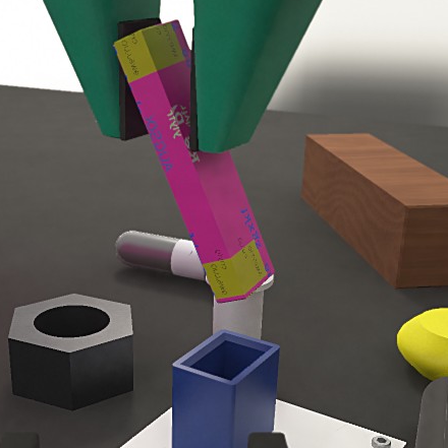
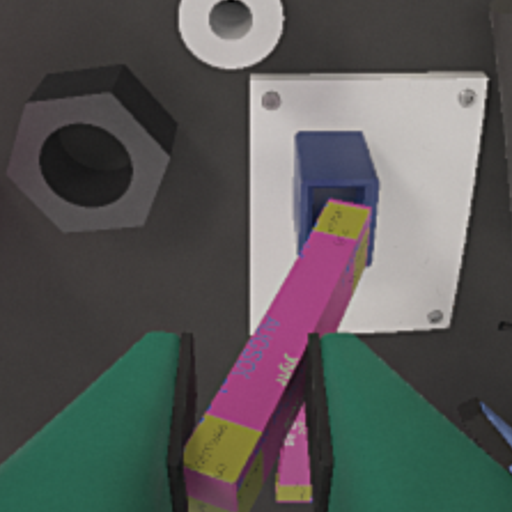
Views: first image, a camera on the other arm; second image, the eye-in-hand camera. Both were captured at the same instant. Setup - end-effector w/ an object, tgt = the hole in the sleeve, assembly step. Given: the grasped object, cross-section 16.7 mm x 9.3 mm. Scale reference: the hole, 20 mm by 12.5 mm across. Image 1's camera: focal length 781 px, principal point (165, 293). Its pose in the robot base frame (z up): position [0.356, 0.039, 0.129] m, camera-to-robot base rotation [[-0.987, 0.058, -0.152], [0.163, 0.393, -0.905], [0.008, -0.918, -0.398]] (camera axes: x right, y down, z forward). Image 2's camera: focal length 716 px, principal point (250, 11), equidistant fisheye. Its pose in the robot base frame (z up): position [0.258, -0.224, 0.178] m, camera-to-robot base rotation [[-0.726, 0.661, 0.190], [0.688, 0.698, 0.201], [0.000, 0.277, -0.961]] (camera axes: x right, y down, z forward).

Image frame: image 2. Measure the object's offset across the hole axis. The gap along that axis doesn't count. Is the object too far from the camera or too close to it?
Too close to the camera, by 8.7 mm.
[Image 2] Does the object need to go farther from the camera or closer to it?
Farther from the camera, by 8.7 mm.
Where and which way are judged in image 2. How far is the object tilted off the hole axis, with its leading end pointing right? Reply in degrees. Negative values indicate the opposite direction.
24
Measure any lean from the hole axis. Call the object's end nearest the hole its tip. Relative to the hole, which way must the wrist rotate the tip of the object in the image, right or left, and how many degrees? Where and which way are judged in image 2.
Left, 24 degrees
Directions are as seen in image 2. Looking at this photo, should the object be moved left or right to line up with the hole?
It should be moved left.
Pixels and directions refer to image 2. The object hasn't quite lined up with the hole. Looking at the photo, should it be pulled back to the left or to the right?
It should be pulled back to the left.
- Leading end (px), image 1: (247, 288)
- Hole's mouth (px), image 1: (227, 355)
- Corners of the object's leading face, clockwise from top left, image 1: (219, 303), (247, 278), (273, 273), (246, 298)
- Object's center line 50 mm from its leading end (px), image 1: (177, 110)
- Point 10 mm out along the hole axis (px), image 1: (229, 321)
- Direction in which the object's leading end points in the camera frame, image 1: [0.38, 0.90, 0.24]
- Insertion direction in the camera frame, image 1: [-0.01, 0.92, 0.40]
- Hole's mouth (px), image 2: (338, 225)
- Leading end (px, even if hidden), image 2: (348, 232)
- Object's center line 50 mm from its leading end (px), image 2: (260, 404)
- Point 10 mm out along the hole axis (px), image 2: (342, 249)
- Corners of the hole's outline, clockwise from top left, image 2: (314, 191), (366, 190), (360, 257), (310, 259)
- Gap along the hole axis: 16.3 mm
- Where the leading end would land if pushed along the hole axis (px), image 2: (340, 194)
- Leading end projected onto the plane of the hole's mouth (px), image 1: (244, 342)
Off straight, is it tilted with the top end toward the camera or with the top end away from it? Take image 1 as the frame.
Top away
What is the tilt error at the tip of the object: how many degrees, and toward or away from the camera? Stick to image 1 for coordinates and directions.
6° toward the camera
